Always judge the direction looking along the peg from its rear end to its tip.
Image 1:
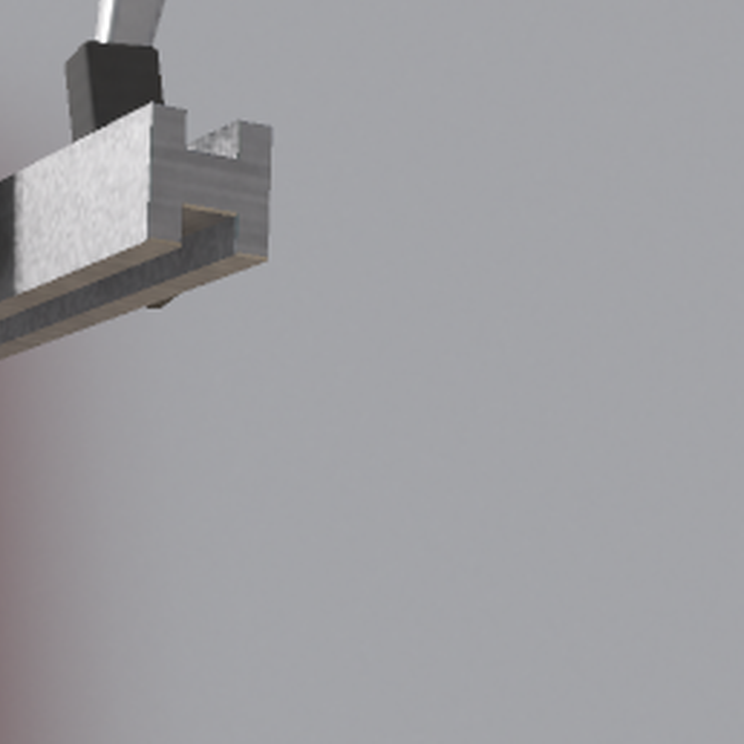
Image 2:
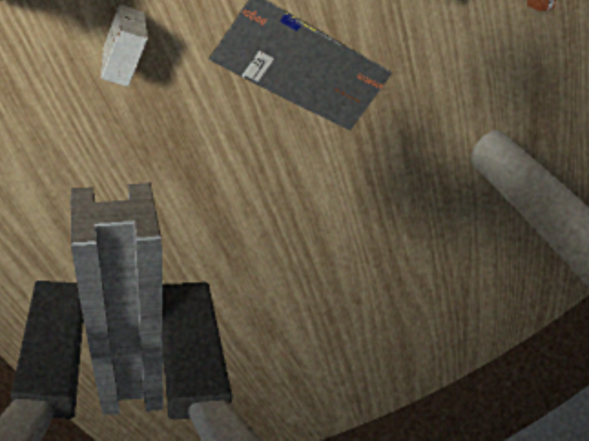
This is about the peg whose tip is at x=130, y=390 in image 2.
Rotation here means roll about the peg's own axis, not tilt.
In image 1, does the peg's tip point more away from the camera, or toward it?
toward

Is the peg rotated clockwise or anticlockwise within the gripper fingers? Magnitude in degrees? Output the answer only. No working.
anticlockwise, 4.7°

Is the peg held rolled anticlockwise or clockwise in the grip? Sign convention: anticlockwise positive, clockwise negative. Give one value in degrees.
4.7
